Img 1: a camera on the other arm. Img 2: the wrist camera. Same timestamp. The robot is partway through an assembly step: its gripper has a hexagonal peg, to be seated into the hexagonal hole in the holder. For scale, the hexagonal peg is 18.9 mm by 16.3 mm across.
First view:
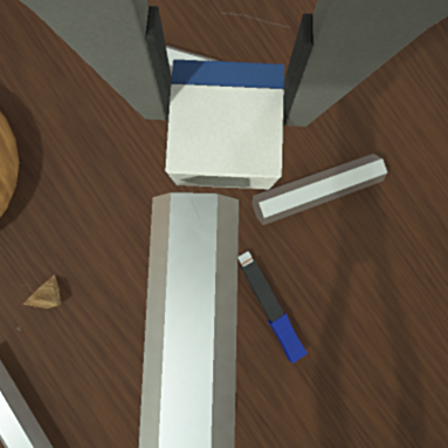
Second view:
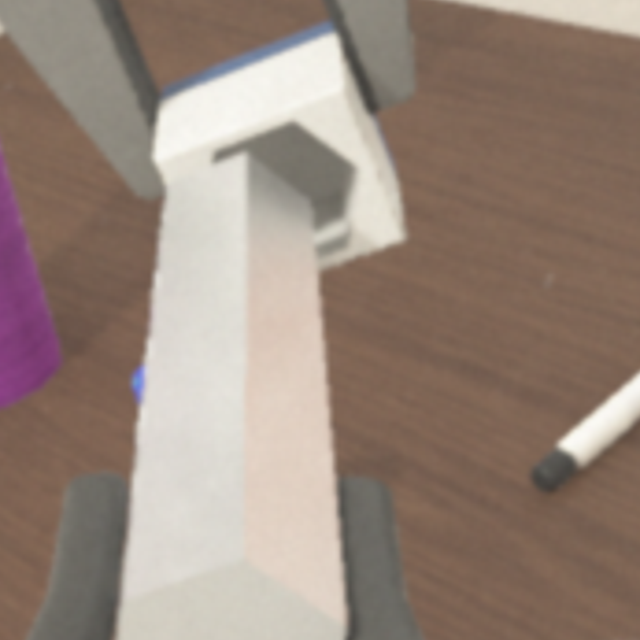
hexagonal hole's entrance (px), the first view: [223, 181]
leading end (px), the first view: [195, 198]
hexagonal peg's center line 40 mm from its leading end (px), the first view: [188, 395]
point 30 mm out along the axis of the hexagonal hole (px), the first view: [216, 323]
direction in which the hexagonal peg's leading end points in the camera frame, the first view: [0.02, -0.98, 0.20]
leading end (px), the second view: [233, 230]
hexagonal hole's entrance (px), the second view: [281, 200]
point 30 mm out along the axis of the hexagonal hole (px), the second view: [285, 317]
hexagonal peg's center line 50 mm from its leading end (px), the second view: [230, 435]
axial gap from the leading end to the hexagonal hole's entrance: 4.0 mm
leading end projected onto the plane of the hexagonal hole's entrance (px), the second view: [234, 216]
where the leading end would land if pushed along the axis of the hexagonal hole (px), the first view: [196, 180]
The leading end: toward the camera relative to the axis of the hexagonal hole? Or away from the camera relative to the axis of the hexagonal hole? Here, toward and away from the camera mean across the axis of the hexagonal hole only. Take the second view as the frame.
away
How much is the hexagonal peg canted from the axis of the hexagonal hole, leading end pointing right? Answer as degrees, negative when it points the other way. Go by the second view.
0
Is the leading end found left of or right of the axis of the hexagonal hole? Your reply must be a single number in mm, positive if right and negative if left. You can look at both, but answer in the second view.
-5.5
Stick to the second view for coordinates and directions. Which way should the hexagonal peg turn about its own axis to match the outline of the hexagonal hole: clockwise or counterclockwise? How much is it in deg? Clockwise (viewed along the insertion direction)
counterclockwise, 1°
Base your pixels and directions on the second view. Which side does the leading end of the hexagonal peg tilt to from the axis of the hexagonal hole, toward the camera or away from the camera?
away
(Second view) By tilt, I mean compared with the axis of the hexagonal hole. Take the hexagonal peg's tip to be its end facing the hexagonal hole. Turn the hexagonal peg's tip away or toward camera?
toward
